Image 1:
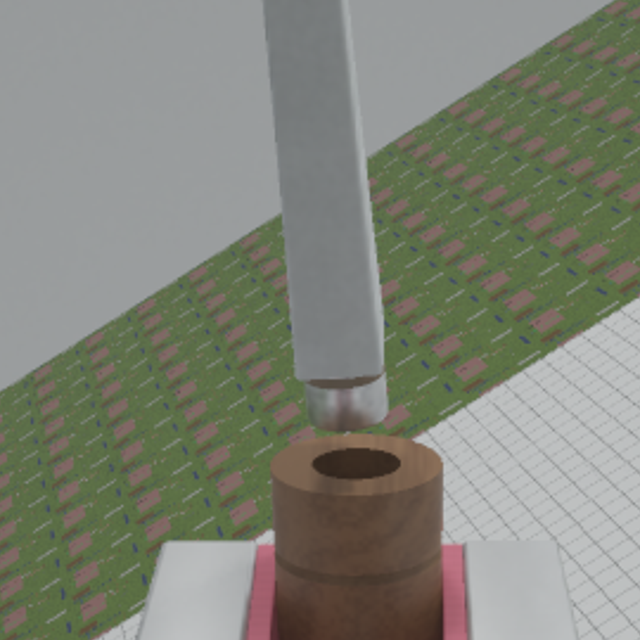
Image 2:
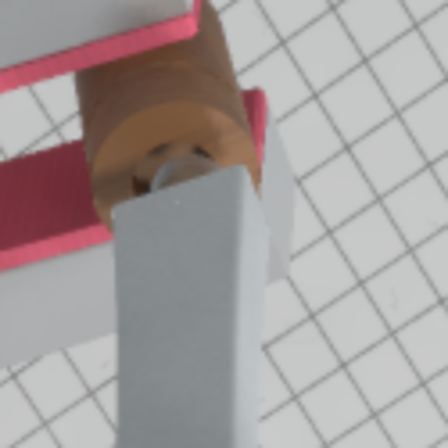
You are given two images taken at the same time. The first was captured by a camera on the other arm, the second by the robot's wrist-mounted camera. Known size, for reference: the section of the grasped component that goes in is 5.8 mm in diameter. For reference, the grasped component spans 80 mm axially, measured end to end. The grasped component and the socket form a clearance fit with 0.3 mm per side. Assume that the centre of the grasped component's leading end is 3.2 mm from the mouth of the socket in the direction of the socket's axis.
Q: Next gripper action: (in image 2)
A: Tilt the grasped component's tail end 6° to the right and 3° further from the camera, pivoting on its tip. Move the grasped component 0.9 mm to the left and 0.7 mm further from the camera. Then push it straight in.
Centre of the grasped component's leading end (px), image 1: (347, 415)
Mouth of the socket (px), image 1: (356, 463)
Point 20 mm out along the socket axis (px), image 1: (350, 177)
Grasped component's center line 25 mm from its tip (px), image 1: (311, 50)
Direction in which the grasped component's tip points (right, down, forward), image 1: [0.07, 0.82, 0.57]
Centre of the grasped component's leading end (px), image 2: (191, 191)
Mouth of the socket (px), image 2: (176, 182)
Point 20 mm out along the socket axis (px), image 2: (205, 319)
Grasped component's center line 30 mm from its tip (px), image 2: (188, 398)
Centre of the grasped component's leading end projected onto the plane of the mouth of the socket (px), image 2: (187, 170)
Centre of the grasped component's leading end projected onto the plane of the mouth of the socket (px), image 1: (348, 458)

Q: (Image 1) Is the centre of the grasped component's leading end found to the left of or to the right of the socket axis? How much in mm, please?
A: Left, 0.5 mm
